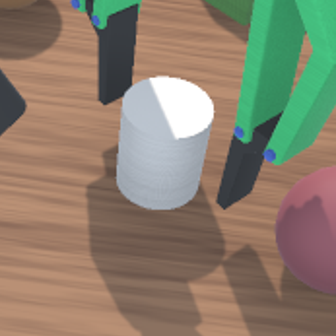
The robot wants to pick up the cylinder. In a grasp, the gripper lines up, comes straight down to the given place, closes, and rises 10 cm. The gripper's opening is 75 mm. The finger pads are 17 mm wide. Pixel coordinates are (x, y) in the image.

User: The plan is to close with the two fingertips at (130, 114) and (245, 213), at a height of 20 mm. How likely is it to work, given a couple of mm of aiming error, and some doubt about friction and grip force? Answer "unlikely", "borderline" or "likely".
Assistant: likely
